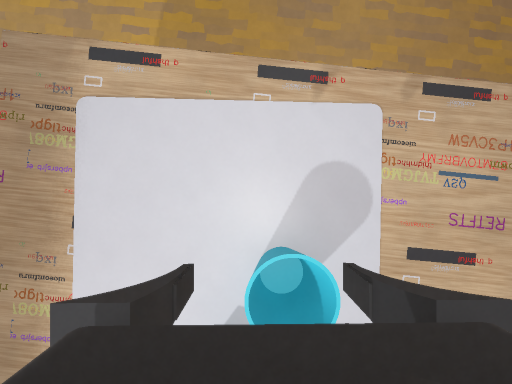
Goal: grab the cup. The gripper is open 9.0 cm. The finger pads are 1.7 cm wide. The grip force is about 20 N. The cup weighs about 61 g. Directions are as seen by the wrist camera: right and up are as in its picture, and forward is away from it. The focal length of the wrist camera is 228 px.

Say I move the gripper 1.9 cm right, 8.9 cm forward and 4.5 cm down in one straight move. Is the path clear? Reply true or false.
false
